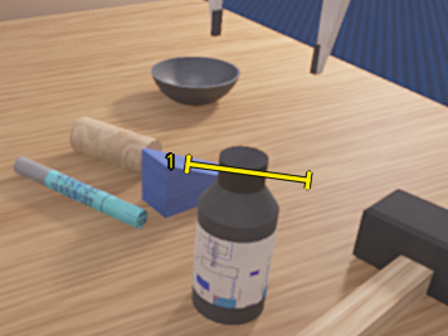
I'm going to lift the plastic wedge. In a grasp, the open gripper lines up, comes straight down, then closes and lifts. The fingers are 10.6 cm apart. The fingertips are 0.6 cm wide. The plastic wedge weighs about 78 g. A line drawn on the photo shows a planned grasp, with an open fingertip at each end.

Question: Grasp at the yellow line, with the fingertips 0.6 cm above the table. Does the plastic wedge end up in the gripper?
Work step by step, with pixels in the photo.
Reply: Open fingertips: (187, 163) and (308, 180)
Way in: clear.
The fingers overlap it by 0.6 cm from their tips.
They only catch its edge, so the first finger pushes it aside.
Answer: No
